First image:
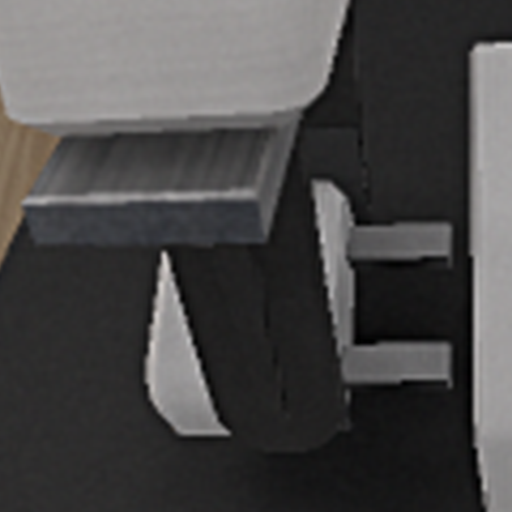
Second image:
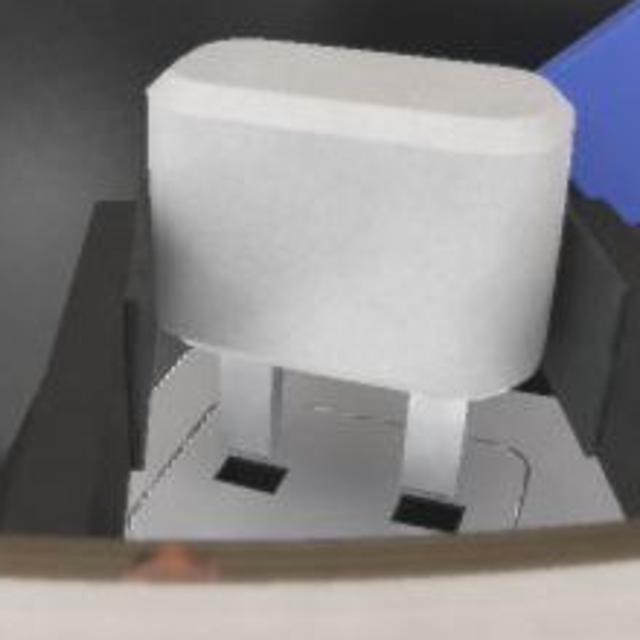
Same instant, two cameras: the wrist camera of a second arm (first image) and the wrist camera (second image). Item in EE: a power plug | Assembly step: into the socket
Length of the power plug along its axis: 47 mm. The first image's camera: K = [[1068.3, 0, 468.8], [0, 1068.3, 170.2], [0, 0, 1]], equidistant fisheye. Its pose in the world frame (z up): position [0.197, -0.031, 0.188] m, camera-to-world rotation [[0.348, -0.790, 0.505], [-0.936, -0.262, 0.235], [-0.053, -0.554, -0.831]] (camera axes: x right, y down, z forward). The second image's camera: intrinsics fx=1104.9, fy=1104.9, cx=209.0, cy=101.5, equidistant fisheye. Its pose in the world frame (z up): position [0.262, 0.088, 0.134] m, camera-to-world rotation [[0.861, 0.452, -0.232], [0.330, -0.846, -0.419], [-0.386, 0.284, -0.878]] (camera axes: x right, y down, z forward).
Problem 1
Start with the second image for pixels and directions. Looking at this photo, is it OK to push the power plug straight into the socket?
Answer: Yes. It's lined up and straight, so guide it straight in.
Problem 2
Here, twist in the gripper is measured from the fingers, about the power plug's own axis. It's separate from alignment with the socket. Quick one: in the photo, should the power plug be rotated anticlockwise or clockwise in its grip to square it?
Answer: It should be rotated anticlockwise in its grip.
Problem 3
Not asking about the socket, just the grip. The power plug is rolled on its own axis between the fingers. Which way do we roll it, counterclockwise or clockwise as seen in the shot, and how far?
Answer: Counterclockwise, 23°
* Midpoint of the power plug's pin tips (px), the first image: (452, 304)
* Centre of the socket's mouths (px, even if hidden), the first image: (479, 302)
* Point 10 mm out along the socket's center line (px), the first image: (417, 303)
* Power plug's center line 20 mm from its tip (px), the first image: (331, 306)
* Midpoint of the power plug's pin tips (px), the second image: (338, 465)
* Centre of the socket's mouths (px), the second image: (338, 494)
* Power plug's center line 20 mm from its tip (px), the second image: (348, 317)
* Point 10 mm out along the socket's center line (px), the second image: (343, 426)
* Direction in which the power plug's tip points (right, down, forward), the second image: [0.00, 0.95, 0.31]
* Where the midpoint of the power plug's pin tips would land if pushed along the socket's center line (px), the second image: (336, 494)
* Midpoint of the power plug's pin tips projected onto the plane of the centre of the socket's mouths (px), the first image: (479, 303)
